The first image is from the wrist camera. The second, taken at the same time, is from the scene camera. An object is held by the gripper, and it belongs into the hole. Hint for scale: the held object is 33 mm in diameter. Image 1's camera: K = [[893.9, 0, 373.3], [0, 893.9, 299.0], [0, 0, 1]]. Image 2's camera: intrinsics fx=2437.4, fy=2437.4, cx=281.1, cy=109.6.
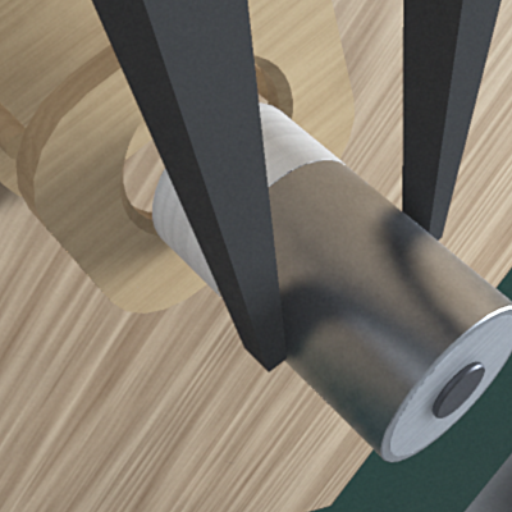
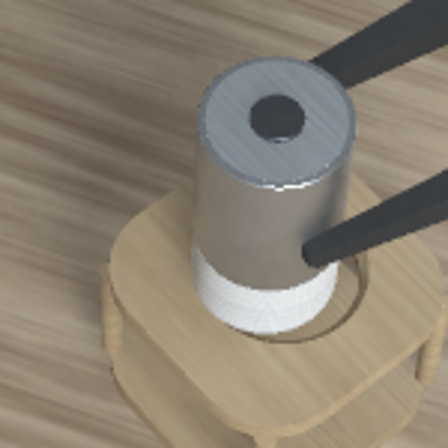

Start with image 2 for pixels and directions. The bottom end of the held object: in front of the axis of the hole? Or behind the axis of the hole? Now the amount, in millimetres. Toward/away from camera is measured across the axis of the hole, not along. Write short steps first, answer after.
Image 2: tip at (263, 269), hole at (283, 267)
Image 1: tip at (224, 178), hole at (211, 150)
Let g be the gap along the axis, d the offset away from image 2's camera, and s the offset to the right in image 2
s ≈ -4.3 mm
In image 2 it looks -0.9 mm out along the axis: 0.51 g + 0.86 d + 0.01 s = -0.9
In image 1 it looks 5.1 mm out along the axis: 0.8 g - 0.52 d - 0.3 s = 5.1
Solving: g = 3.0 mm, d = -2.8 mm
So: 2.8 mm in front
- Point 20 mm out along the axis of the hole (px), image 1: (280, 212)
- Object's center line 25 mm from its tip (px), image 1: (310, 256)
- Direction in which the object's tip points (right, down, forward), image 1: [-0.68, -0.61, 0.40]
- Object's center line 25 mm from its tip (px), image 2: (269, 211)
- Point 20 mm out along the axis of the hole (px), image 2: (287, 221)
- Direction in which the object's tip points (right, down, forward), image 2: [-0.05, 0.56, 0.83]
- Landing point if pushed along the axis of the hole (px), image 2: (263, 276)
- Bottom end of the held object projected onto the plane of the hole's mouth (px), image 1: (214, 169)
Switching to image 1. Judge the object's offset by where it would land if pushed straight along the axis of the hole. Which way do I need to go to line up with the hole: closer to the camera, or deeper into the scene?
Closer to the camera.
